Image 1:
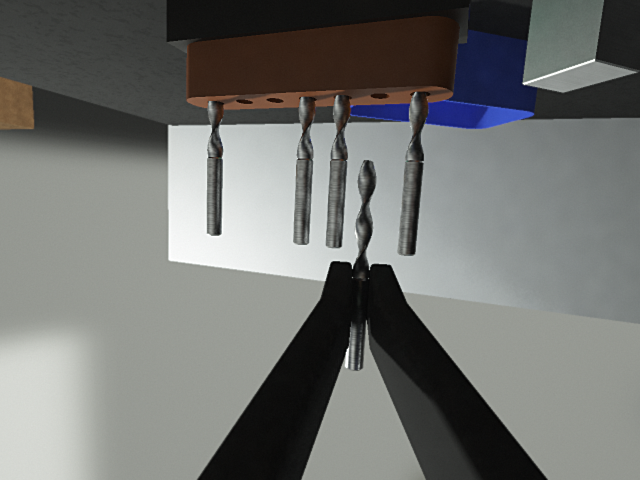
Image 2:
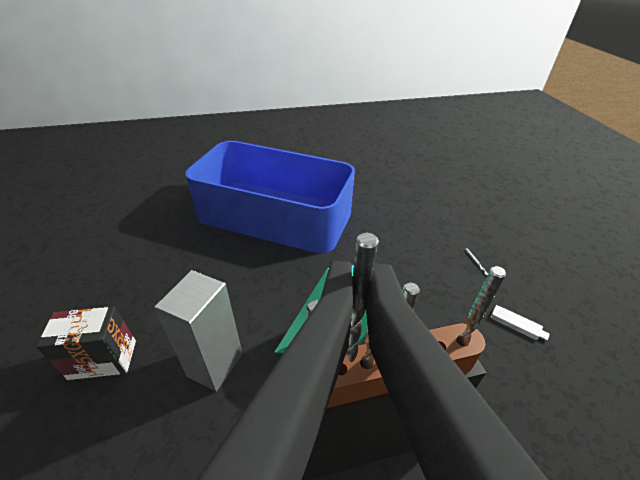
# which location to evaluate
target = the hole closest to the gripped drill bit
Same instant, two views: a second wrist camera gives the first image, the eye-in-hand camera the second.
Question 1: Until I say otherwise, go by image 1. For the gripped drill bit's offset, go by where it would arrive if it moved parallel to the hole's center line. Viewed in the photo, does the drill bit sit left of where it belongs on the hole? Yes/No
Yes
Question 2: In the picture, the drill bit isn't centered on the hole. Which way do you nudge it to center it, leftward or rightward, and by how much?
Rightward, 2.2 mm
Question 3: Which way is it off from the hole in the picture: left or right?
Left
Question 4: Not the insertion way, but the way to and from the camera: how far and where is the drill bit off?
5.8 mm too close to the camera
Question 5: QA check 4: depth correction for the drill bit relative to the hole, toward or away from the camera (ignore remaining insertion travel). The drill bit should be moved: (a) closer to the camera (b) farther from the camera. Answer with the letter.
b
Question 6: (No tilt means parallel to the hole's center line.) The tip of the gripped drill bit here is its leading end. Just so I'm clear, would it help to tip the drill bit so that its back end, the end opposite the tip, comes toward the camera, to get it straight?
No
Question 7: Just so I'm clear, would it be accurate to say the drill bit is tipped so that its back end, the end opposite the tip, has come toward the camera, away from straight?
Yes
